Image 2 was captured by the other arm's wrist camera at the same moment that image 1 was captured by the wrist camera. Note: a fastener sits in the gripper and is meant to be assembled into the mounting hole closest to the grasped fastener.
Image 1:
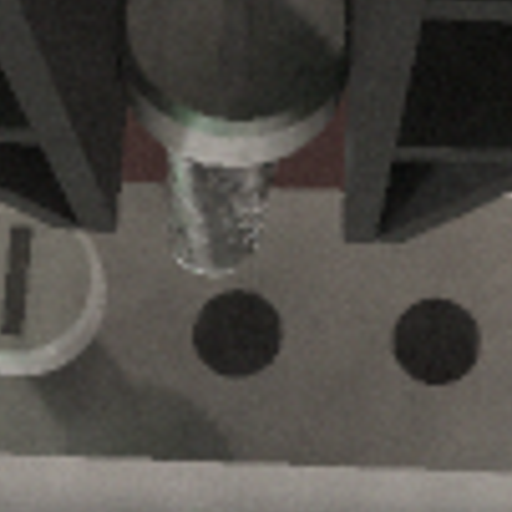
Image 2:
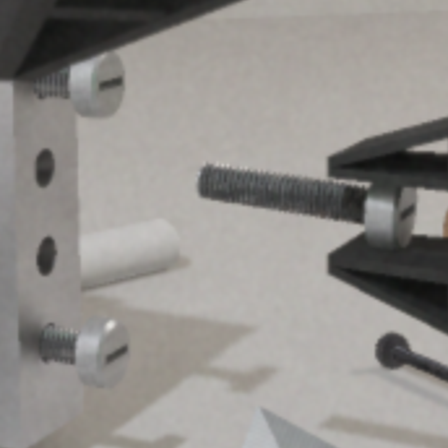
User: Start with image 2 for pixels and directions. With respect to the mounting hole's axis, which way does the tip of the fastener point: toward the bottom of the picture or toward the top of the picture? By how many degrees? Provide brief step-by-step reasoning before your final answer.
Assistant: Tip at (202, 179)
30 mm back along its center line: (397, 210)
If it were straight, that would be at (396, 198)
The difference has a component of 12.0 px toward the bottom of the picture
At about 6.97 px/mm, that's 12.0 / 6.97 = 1.7 mm
Its rear end leans asin(1.7 / 30) = 3° that way, so its tip points toward the top of the picture
So: up, 3 deg
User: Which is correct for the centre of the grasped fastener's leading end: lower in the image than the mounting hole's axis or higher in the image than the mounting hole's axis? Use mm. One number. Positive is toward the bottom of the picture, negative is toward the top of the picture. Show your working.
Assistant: Tip at (202, 179), mounting hole at (44, 168)
Gap along the axis ≈ 28.6 mm
Pushed straight in, it lands at (42, 163)
Its miss has a component of 4.0 px toward the top of the picture
Scale that way ≈ 6.08 px/mm
Offset = 4.0 / 6.08 = 0.7 mm
So: -0.7
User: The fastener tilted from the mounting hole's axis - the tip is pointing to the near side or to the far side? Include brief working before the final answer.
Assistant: If it were straight, the fastener would be seen about 66° from end-on
It's seen about 69° from end-on
Its rear end leans 69 - 66 = 3° to the far side, so its tip points to the near side
So: near side
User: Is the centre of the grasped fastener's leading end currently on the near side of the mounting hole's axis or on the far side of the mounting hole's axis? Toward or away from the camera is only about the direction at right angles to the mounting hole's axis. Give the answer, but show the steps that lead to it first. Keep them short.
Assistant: Image 2: tip at (202, 179), mounting hole at (44, 168)
Image 1: tip at (213, 230), mounting hole at (237, 333)
Let g be the gap along the axis, d the offset away from image 2's camera, and s the offset downward in image 2
s ≈ -0.7 mm
In image 2 it looks 24.5 mm out along the axis: 0.87 g + 0.49 d = 24.5
In image 1 it looks 6.3 mm out along the axis: 0.24 g + 0.91 d - 0.34 s = 6.3
Solving: g = 28.7 mm, d = -0.9 mm
So: near side
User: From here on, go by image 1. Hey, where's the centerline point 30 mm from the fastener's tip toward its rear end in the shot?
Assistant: (235, 31)
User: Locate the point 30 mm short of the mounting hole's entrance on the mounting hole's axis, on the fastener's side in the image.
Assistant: (227, 212)
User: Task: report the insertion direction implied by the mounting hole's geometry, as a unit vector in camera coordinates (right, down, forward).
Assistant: [-0.05, 0.34, 0.94]
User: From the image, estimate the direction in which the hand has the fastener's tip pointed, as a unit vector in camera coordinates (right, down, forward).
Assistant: [-0.11, 0.36, 0.93]
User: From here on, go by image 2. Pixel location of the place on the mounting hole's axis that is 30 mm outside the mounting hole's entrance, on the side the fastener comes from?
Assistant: (213, 185)
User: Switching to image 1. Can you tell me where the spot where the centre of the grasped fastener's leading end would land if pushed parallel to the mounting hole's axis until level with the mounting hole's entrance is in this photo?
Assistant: (225, 343)
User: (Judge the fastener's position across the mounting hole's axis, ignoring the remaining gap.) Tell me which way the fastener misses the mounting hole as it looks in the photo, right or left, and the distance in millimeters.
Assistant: Left, 0.9 millimeters
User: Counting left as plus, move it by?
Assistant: -0.9 mm
